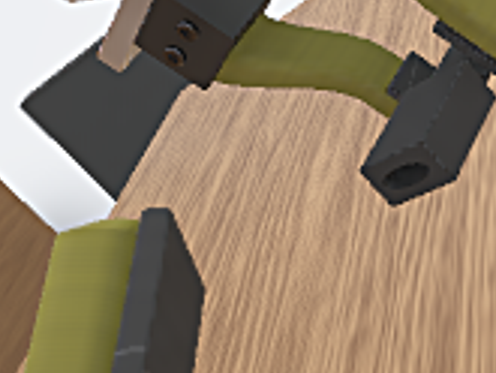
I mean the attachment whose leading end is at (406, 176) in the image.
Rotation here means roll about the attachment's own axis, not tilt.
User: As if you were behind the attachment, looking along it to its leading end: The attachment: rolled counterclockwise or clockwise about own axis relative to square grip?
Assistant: Counterclockwise

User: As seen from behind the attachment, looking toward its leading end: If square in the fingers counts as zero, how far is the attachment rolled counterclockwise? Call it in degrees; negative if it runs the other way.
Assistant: +20

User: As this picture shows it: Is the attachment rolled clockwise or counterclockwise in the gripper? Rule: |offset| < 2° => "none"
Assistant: Clockwise

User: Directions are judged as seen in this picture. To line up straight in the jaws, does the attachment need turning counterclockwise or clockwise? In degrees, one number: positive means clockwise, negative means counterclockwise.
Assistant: -20
